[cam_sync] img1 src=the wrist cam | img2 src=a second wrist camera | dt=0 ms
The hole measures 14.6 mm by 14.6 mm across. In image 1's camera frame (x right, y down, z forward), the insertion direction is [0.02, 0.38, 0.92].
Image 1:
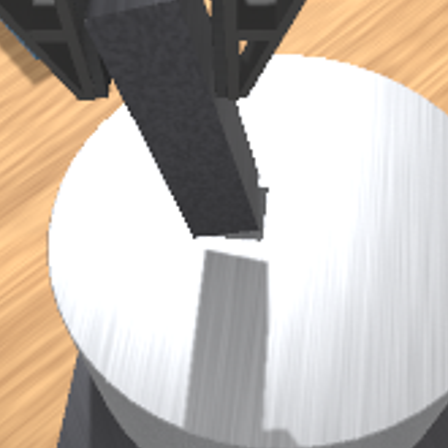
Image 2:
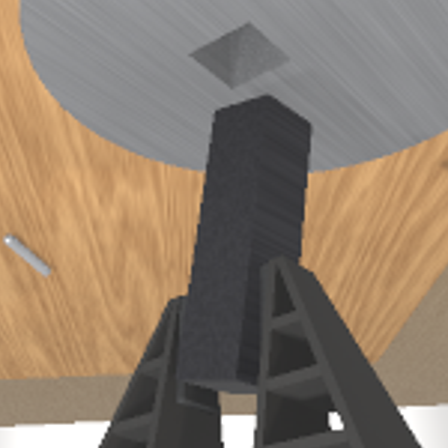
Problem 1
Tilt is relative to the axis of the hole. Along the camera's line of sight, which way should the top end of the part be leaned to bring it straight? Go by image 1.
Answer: Toward the camera

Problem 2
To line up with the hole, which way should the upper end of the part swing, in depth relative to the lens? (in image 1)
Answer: Toward the lens

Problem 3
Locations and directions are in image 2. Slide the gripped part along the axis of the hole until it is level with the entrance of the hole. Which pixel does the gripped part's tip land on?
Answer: (259, 74)

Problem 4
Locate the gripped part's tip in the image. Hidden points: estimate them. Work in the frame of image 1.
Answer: (227, 208)

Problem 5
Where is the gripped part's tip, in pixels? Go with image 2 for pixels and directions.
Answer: (263, 115)

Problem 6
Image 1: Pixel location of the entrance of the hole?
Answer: (233, 211)

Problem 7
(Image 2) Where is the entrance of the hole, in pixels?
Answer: (240, 57)

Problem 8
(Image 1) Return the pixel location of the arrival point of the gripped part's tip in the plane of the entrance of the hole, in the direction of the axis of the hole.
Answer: (228, 237)

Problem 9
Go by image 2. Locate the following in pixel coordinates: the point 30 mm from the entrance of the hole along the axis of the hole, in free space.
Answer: (251, 190)

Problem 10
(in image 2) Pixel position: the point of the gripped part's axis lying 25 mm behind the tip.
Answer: (249, 237)

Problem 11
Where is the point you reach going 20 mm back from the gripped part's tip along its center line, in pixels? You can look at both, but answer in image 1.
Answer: (199, 138)

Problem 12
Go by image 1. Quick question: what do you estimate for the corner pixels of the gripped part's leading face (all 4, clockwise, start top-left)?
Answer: (198, 187), (258, 178), (257, 230), (195, 237)

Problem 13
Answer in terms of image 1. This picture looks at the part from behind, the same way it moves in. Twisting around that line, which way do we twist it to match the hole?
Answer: Clockwise.

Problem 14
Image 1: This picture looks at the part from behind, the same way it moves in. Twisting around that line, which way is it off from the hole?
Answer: Counterclockwise.

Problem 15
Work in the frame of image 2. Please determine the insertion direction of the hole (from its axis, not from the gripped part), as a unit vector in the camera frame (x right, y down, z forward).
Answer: [-0.06, -0.84, 0.53]

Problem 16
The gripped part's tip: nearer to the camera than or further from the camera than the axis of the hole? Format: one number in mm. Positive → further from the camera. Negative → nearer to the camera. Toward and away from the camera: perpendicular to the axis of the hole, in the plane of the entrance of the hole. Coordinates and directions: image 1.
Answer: -6.8

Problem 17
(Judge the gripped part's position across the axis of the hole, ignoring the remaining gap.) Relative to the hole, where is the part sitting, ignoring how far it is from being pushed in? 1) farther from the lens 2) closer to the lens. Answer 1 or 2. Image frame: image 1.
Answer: 2

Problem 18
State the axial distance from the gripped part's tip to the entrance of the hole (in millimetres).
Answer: 10.2

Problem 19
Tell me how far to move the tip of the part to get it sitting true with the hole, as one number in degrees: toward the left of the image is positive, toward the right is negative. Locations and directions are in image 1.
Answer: 12.8°

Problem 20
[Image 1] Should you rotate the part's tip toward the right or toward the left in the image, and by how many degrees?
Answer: Toward the left, 12.8°

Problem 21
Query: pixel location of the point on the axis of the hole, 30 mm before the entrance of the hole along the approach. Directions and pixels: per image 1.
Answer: (229, 109)
